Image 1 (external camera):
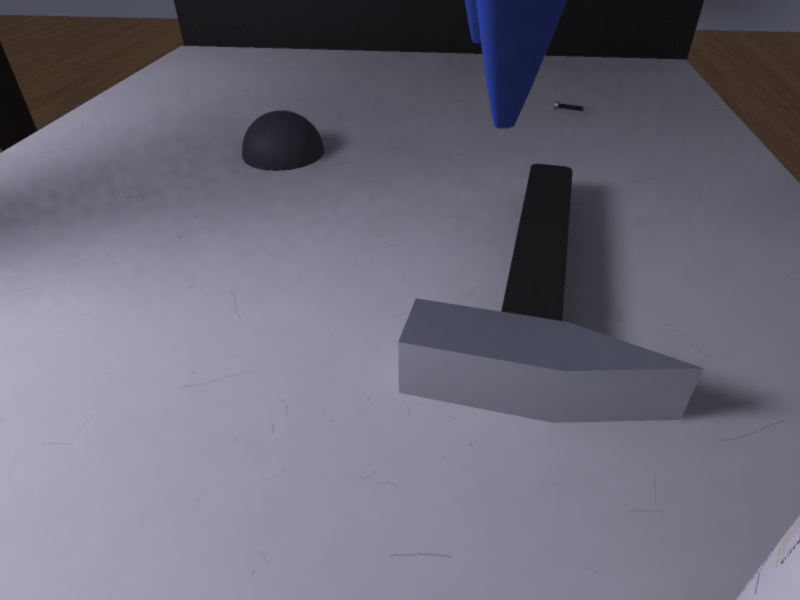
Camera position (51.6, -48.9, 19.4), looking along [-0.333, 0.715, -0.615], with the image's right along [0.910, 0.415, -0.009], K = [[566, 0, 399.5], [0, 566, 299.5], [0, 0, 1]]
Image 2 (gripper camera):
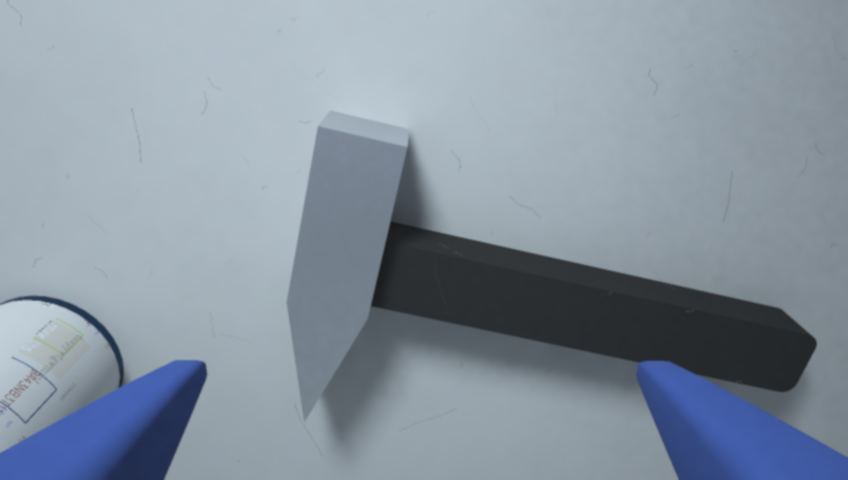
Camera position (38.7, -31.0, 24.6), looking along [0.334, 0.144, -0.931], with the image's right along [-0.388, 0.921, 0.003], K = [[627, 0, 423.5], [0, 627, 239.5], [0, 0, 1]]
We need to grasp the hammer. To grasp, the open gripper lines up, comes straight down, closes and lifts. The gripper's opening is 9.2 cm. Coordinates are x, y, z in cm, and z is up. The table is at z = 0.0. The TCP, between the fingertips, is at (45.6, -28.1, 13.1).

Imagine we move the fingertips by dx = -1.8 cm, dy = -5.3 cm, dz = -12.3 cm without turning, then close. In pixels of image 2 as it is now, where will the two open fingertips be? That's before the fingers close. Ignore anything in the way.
(187, 101) and (432, 102)

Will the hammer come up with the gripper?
No.

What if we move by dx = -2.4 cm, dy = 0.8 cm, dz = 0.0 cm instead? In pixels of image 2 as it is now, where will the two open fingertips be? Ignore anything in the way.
(278, 291) and (730, 292)

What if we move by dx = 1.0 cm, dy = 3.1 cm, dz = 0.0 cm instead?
(329, 449) and (735, 450)

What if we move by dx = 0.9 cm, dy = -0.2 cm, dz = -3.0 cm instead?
(227, 329) and (576, 330)

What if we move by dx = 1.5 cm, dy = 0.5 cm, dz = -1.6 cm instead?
(230, 386) and (603, 386)

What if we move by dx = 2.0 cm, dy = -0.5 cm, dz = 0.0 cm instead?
(160, 433) and (572, 434)

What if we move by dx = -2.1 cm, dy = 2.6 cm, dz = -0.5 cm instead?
(356, 319) and (781, 320)

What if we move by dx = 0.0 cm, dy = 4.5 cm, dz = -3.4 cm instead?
(404, 354) and (739, 355)

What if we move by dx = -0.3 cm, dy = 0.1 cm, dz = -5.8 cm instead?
(274, 253) and (582, 254)
